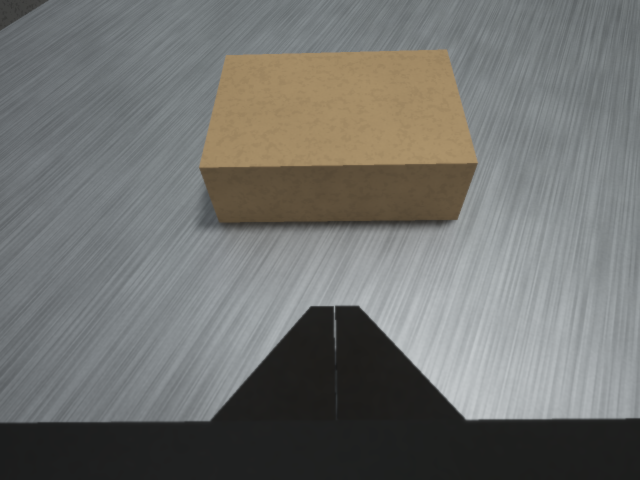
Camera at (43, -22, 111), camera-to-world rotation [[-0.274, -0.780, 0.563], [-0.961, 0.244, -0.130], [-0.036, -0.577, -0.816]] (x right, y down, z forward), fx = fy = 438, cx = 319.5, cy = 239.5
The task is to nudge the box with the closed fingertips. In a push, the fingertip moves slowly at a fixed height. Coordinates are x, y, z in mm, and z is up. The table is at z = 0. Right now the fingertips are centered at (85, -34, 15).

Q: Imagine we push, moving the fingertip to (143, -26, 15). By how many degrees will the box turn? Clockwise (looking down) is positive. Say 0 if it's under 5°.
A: 16
